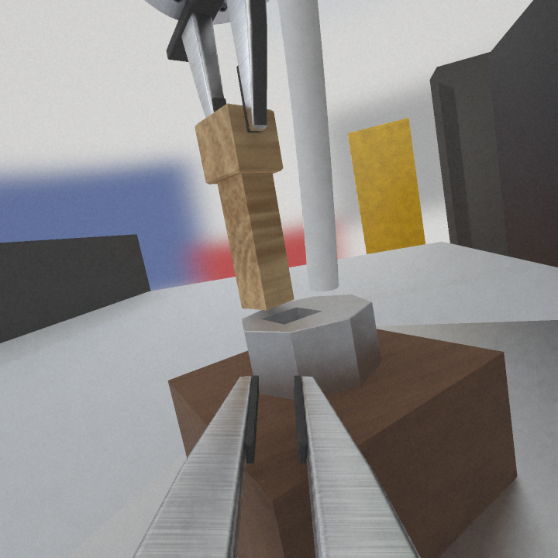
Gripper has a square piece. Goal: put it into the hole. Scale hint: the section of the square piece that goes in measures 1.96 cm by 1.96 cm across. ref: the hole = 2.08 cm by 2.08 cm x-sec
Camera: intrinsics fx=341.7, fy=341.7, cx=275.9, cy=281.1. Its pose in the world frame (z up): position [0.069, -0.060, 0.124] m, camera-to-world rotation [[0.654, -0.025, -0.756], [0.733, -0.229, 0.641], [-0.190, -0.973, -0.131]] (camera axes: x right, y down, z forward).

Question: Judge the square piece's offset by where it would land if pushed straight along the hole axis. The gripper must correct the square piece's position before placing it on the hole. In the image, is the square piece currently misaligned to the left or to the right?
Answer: To the left
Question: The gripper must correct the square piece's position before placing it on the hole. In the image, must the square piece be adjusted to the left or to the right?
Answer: To the right
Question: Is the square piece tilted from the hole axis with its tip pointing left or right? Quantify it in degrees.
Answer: left, 0.9°
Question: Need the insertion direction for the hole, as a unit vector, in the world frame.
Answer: [0.00, 0.00, -1.00]
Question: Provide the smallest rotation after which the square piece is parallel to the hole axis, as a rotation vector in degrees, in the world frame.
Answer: [0, -1, 0]
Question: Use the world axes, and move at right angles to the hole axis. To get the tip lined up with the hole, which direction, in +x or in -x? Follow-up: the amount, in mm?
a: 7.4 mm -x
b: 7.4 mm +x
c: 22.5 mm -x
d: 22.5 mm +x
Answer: d
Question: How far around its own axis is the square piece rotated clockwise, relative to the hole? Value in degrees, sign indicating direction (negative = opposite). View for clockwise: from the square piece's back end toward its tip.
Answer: -12.5
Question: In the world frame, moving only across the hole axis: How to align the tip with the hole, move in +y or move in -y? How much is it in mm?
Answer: -y, 5.7 mm
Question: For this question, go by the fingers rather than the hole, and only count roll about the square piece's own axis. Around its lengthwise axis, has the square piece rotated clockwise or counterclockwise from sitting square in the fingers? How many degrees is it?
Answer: counterclockwise, 12.5°
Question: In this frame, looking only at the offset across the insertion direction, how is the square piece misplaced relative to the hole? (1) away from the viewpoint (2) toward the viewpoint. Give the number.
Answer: 1
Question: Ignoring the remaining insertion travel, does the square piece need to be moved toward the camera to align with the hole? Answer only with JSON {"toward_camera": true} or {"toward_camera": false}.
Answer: {"toward_camera": true}
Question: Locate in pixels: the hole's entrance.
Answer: [290, 315]
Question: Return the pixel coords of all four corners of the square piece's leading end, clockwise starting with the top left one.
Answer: [241, 308], [269, 298], [294, 299], [266, 310]
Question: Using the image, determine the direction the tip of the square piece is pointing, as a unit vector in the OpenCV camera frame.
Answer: [0.17, 0.97, 0.15]
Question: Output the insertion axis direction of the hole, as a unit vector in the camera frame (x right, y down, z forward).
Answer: [0.19, 0.97, 0.13]
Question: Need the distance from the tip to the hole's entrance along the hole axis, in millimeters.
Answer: 3.1 mm
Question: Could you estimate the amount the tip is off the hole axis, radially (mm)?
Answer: 23.2 mm
